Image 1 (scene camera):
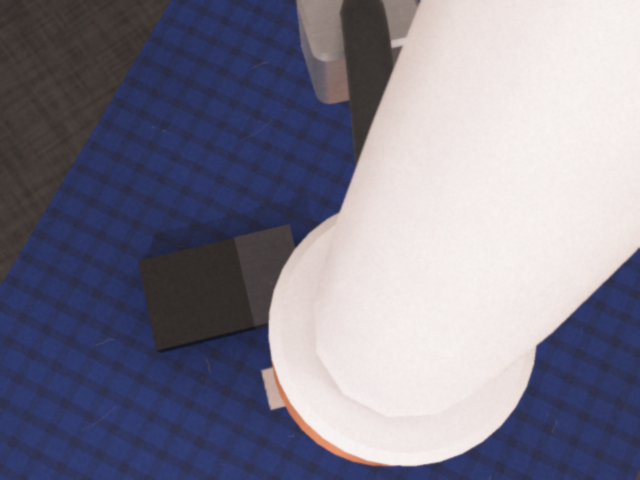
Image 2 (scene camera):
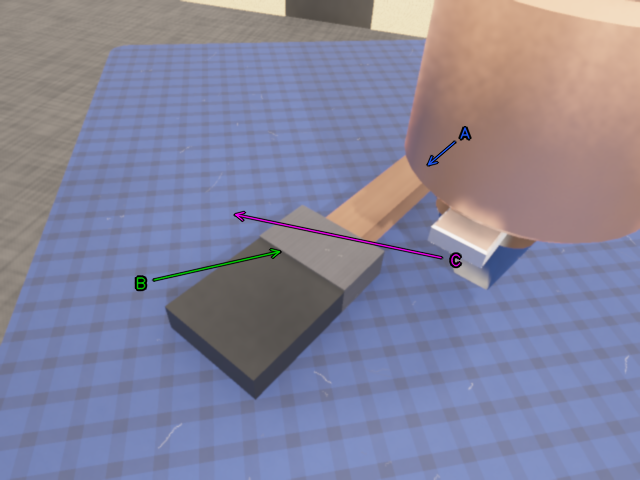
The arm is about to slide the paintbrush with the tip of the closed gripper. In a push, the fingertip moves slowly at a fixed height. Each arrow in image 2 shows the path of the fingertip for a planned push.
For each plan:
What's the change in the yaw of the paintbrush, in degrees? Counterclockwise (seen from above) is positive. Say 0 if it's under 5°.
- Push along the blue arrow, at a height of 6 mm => 0
